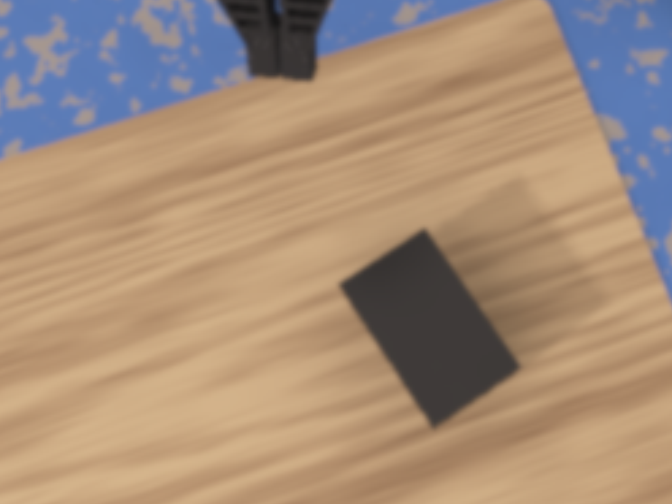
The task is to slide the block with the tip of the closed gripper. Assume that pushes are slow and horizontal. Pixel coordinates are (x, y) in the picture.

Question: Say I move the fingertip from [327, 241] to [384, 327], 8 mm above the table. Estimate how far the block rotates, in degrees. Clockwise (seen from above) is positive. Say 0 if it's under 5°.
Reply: -12
